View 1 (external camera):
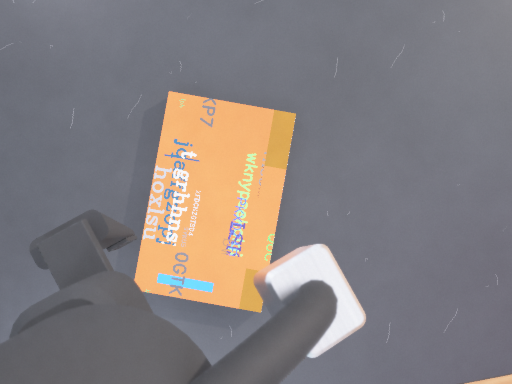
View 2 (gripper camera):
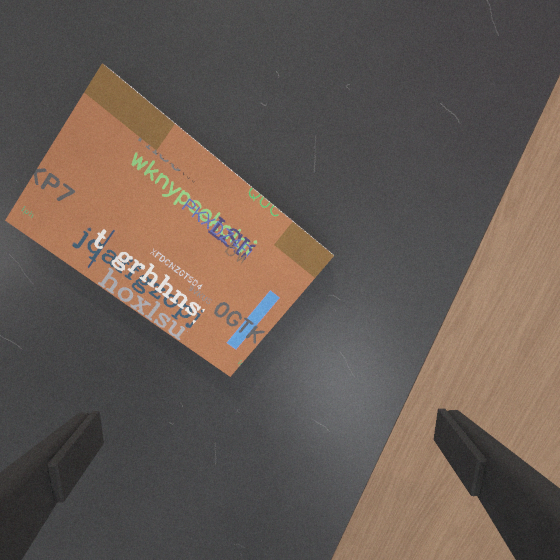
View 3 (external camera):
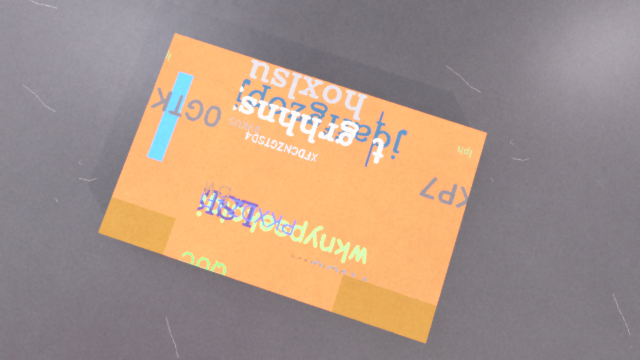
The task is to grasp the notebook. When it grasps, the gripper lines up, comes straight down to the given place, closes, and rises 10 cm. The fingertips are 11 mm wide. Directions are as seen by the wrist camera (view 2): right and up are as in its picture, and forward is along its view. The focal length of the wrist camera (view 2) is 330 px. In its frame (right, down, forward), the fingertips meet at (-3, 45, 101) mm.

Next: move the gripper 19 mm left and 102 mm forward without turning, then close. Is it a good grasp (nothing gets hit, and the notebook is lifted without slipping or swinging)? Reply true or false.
false

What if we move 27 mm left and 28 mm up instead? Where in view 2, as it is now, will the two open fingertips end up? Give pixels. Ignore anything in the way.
(12, 334) and (346, 333)

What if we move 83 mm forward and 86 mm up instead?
(182, 205) and (365, 207)

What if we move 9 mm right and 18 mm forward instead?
(154, 404) and (437, 402)

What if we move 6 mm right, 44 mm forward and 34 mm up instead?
(170, 304) and (401, 304)
